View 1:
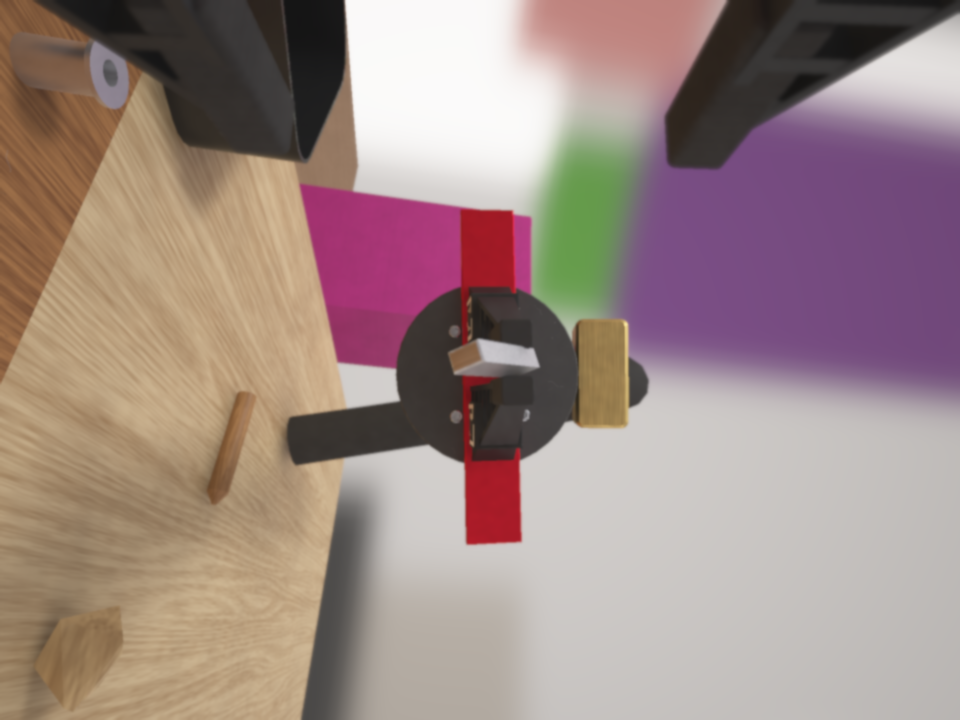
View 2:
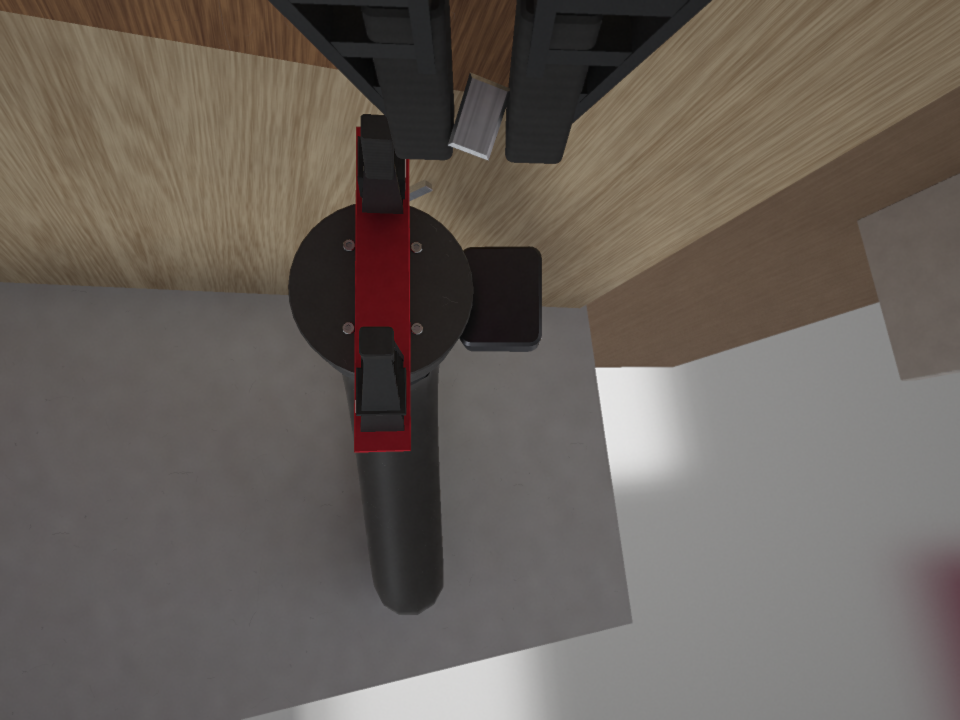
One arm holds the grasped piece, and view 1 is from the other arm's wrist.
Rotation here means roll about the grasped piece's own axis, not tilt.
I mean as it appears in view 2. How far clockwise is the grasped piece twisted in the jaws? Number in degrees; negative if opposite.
18

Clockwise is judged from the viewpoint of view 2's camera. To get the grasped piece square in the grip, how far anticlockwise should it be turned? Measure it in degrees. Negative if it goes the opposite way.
18
